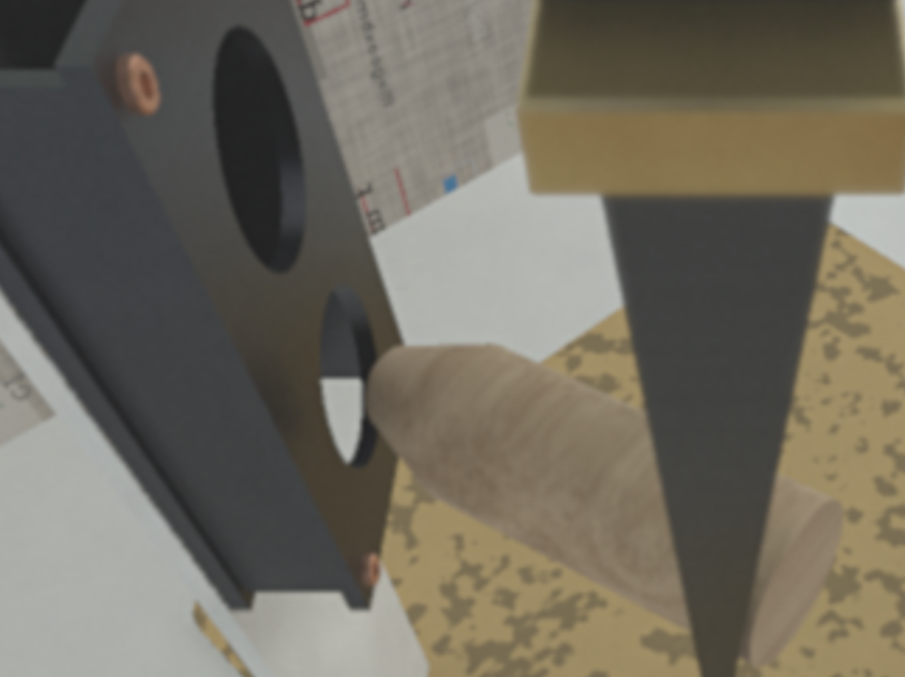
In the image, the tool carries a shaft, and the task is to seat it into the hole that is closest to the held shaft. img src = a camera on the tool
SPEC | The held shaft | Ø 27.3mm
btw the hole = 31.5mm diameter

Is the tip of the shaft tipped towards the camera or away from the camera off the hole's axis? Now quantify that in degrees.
26° away
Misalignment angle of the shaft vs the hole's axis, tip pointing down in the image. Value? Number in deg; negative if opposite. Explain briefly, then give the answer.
Tip at [396, 387]
50 mm back along its center line: [638, 506]
If it were straight, that would be at [691, 387]
The difference has a component of 112.2 px down in the image
At about 6.27 px/mm, that's 112.2 / 6.27 = 17.9 mm
Its rear end leans asin(17.9 / 50) = 21° that way, so its tip points up in the image
=> -21
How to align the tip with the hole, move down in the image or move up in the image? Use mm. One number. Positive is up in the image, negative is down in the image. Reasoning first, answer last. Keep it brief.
Tip at [396, 387], hole at [353, 377]
Gap along the axis ≈ 9.6 mm
Pushed straight in, it lands at [340, 387]
Its miss has a component of 9.5 px down in the image
Scale that way ≈ 6.02 px/mm
Offset = 9.5 / 6.02 = 1.6 mm
=> +1.6
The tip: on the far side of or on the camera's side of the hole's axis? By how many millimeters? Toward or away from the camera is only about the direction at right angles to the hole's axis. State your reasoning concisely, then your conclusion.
Tip at [396, 387], hole at [353, 377]
Gap along the axis ≈ 9.6 mm
Pushed straight in, it lands at [340, 387]
Its miss has a component of 13.9 px towards the camera
Scale that way ≈ 1.91 px/mm
Offset = 13.9 / 1.91 = 7.3 mm
=> 7.3 mm to the camera's side
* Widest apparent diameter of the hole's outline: 186 px
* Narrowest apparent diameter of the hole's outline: 58 px
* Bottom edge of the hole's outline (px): [360, 468]
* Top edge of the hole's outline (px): [345, 283]
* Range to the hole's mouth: 20.8 cm
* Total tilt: 33°
